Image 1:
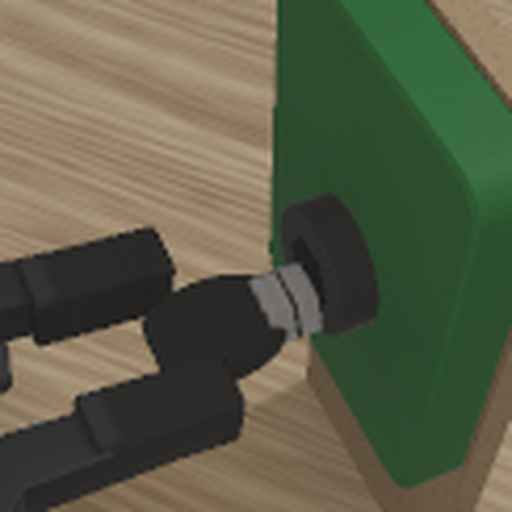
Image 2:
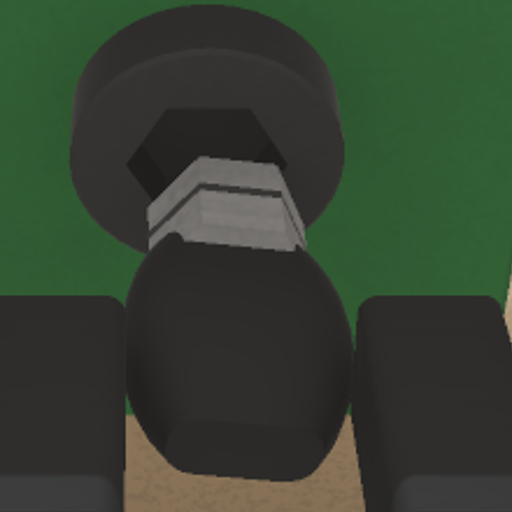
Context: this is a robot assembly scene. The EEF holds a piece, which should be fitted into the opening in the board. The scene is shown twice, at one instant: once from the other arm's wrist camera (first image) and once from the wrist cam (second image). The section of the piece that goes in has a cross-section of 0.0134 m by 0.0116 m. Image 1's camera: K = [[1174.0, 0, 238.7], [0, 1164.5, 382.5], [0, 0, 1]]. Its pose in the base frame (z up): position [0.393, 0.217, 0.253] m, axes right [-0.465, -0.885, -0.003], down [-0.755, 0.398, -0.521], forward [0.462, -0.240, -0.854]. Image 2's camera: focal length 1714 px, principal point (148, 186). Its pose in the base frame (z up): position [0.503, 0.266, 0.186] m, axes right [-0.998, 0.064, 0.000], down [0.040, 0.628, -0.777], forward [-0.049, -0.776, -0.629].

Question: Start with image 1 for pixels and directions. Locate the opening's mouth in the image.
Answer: (308, 272)

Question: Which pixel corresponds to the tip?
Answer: (305, 296)

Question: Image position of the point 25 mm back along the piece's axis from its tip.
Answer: (167, 349)

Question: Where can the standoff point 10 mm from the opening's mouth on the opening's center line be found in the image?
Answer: (253, 292)

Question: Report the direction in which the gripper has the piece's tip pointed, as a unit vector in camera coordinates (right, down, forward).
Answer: [0.91, -0.37, 0.21]

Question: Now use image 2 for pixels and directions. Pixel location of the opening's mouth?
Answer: (206, 164)

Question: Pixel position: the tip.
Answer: (225, 210)

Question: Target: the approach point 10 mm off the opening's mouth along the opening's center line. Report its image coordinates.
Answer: (210, 242)

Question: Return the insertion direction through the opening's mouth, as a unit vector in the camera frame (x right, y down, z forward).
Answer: [0.00, -0.63, 0.78]

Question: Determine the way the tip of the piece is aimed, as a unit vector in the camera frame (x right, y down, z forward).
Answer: [-0.02, -0.63, 0.77]

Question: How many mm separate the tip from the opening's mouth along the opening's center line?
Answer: 1.2 mm

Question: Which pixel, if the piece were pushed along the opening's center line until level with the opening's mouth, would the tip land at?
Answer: (225, 201)

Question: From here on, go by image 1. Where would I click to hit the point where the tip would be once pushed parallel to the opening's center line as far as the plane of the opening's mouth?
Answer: (311, 293)

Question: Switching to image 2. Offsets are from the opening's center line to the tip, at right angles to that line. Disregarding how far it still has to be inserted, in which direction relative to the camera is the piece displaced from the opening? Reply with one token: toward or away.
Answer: away

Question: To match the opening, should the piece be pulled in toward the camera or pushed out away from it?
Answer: Pulled in

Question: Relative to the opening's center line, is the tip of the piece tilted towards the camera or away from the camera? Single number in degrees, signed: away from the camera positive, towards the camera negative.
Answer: -0.5

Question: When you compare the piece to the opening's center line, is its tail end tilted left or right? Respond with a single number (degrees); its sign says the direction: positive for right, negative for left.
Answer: 0.9

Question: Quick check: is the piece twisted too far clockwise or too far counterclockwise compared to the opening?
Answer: clockwise

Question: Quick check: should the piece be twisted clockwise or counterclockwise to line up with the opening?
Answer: counterclockwise

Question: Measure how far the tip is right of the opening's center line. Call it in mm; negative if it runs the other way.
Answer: 1.4

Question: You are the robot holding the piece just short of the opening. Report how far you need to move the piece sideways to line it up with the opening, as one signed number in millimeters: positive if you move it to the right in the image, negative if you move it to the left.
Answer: -1.4 mm

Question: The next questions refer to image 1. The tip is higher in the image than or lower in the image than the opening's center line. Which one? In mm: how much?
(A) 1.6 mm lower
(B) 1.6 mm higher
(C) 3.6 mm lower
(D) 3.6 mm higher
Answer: C

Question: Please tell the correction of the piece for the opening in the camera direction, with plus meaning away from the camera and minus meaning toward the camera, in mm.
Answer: -2.5 mm

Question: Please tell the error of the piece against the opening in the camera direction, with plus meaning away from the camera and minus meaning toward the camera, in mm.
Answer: +2.5 mm
